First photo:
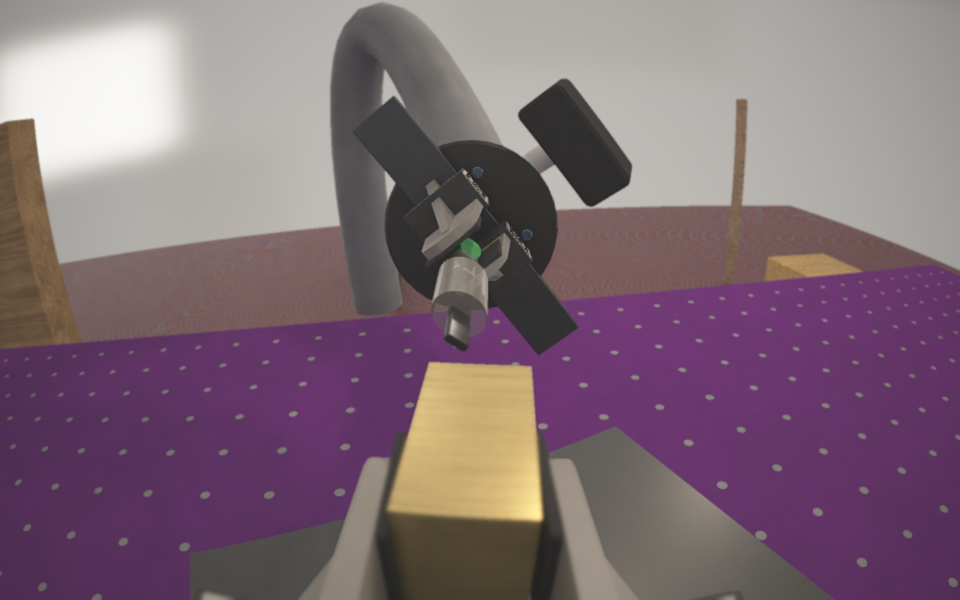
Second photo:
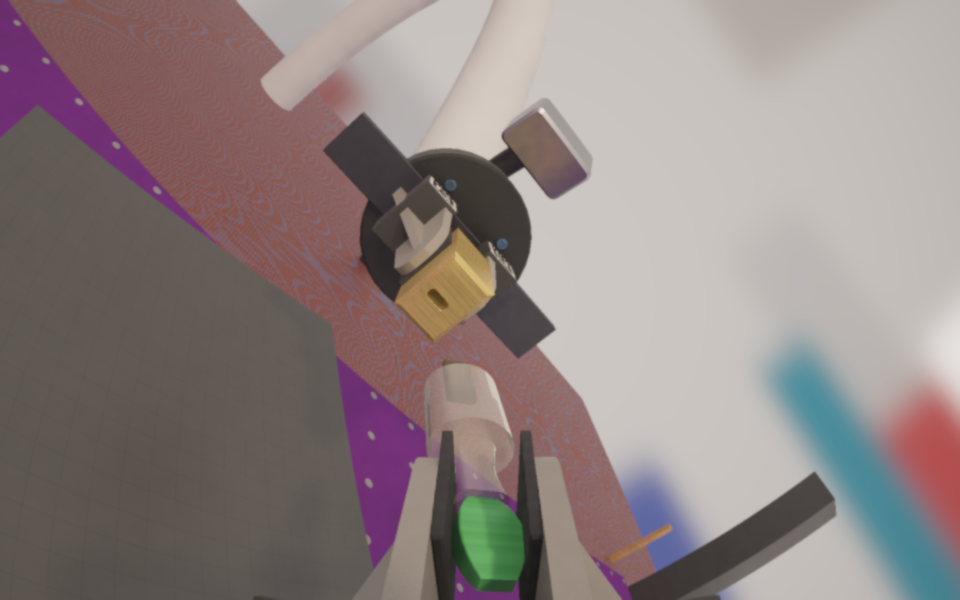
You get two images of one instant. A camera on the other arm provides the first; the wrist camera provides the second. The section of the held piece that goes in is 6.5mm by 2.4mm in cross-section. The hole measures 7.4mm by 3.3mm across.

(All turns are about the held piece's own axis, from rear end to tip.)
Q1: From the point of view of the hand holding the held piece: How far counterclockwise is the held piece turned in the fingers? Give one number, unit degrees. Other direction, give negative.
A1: -14
